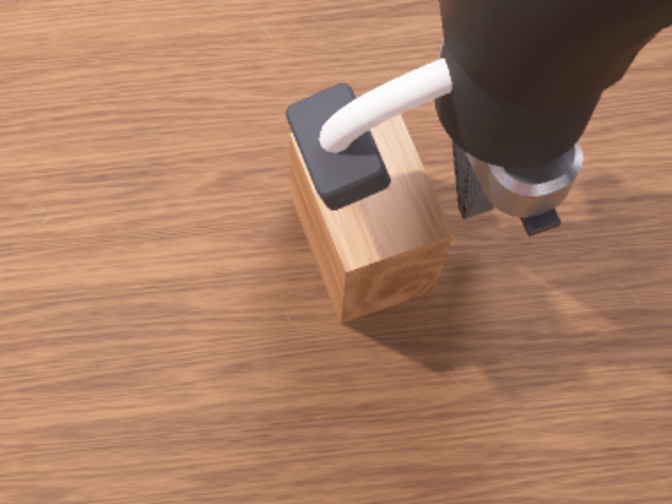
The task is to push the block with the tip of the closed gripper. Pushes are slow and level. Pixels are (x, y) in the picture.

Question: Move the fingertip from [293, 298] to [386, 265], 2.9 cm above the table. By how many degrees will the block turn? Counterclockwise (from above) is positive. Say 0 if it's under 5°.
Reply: 34
